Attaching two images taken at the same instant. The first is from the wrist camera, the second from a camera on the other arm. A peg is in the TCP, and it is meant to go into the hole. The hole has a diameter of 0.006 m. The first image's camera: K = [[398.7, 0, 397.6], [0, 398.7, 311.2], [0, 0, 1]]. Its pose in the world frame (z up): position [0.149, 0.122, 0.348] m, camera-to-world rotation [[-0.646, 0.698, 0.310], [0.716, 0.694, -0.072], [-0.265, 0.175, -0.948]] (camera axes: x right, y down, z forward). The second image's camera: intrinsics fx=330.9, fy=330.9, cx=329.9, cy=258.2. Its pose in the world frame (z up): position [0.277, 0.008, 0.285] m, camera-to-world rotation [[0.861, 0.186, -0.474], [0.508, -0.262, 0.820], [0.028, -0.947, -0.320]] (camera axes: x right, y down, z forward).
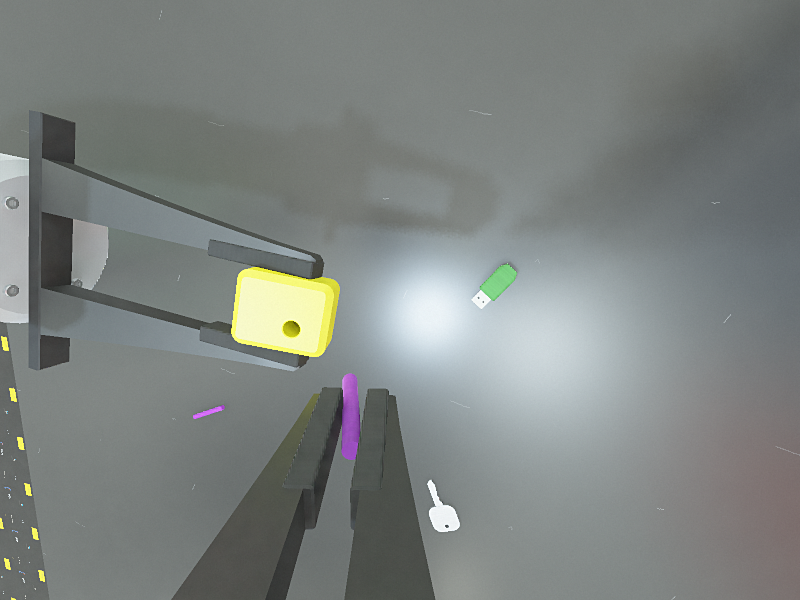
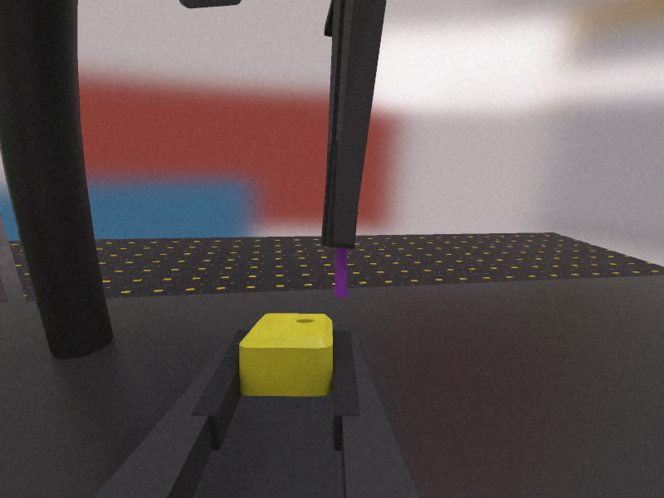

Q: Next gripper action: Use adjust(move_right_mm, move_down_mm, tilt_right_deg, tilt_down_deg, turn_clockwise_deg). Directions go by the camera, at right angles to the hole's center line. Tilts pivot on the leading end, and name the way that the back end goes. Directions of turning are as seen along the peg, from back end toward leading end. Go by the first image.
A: adjust(-20.3, -17.2, -8, -2, 0)
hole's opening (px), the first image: (291,329)
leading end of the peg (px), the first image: (350,380)
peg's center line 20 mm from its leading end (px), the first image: (350,407)
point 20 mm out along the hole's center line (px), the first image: (273,346)
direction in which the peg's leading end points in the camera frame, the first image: [-0.13, -0.24, 0.96]
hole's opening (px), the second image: (305,320)
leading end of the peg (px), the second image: (340,297)
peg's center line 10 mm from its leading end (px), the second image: (340,273)
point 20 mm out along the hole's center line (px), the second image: (305,261)
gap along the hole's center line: 3.5 mm
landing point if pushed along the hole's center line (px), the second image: (340,306)
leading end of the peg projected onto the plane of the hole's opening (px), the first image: (351,376)
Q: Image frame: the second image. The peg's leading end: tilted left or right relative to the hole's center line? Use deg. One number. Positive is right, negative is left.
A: -0.6
